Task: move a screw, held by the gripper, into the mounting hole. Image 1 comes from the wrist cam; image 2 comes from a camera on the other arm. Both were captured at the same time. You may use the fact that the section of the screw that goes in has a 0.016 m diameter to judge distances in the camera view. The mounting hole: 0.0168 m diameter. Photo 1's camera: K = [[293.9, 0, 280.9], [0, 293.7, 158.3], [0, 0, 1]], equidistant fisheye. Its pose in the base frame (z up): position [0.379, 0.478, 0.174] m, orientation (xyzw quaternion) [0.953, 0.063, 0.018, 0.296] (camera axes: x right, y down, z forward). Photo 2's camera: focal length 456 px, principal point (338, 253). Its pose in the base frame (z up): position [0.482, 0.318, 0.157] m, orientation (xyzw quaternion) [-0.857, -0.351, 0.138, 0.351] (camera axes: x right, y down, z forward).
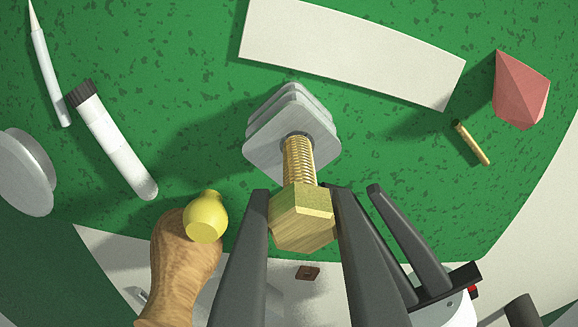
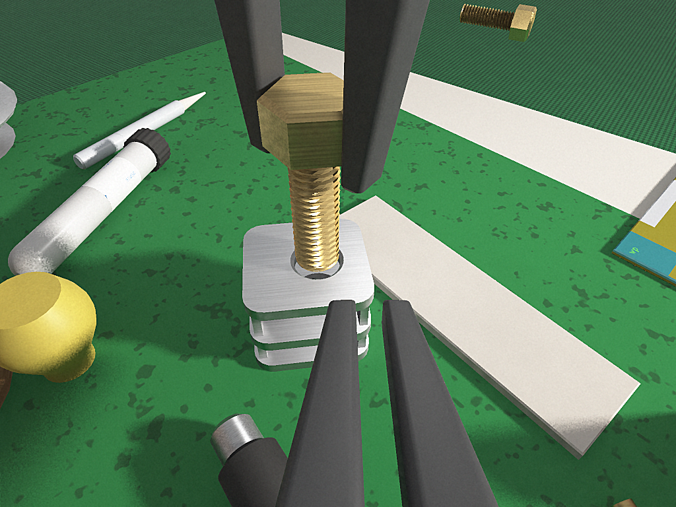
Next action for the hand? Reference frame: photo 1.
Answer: It's lined up and straight, so guide it straight in.
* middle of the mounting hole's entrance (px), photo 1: (297, 145)
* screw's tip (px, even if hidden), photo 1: (297, 146)
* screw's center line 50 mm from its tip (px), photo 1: (302, 212)
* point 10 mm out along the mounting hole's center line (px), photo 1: (297, 155)
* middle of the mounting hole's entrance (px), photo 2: (317, 259)
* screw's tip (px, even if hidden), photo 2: (317, 256)
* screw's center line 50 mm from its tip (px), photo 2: (312, 133)
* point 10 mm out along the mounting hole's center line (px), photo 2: (316, 239)
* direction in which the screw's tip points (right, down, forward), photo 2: [-0.01, 0.70, 0.72]
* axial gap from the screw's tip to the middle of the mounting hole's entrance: 1 mm
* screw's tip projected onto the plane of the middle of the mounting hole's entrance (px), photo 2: (317, 259)
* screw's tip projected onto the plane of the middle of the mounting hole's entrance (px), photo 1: (297, 145)
